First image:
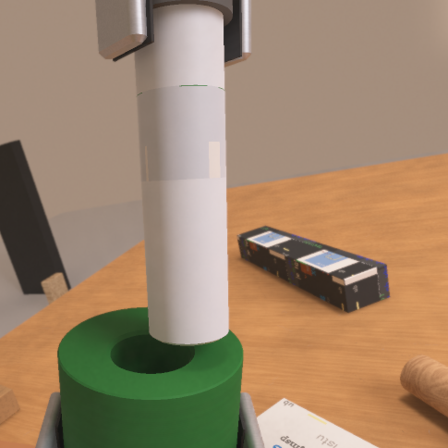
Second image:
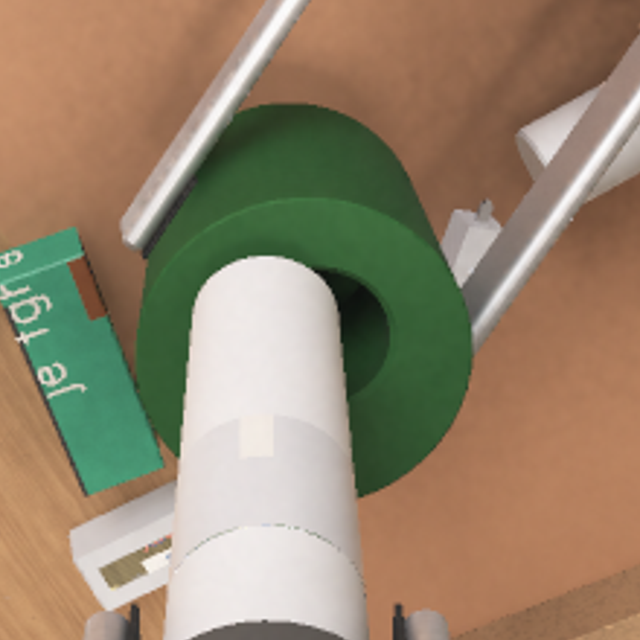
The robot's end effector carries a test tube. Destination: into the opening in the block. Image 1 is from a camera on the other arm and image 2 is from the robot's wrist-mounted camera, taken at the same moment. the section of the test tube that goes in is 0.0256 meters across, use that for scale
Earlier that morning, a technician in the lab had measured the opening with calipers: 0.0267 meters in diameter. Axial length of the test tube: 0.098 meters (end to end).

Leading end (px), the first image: (188, 332)
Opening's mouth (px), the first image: (150, 349)
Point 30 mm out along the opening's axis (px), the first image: (150, 262)
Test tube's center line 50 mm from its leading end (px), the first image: (183, 174)
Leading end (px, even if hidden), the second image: (265, 317)
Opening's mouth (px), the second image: (317, 341)
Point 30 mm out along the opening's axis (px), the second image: (330, 416)
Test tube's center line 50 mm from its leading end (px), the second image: (266, 495)
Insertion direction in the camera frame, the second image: [-0.03, -0.32, 0.95]
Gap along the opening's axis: 6.6 mm
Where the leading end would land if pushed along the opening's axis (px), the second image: (264, 303)
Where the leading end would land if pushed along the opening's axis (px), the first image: (188, 350)
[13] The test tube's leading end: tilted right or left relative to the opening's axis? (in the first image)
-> Right
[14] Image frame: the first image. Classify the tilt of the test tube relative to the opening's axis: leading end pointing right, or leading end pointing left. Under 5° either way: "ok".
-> ok
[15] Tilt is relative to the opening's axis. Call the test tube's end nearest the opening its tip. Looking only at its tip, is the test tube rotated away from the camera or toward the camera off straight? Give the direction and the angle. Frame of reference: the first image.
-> Toward the camera, 7°
